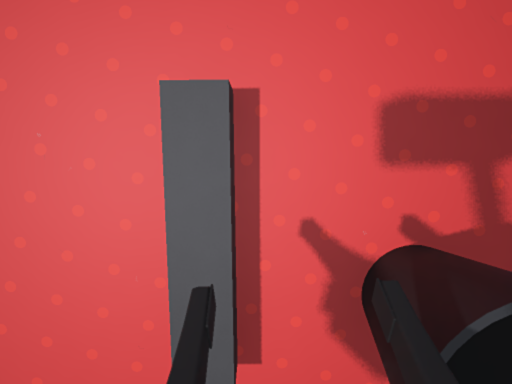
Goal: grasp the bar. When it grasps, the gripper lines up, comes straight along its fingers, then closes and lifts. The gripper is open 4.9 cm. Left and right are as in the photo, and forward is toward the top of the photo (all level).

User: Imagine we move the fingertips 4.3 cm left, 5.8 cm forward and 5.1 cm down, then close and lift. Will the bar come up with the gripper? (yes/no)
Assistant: no
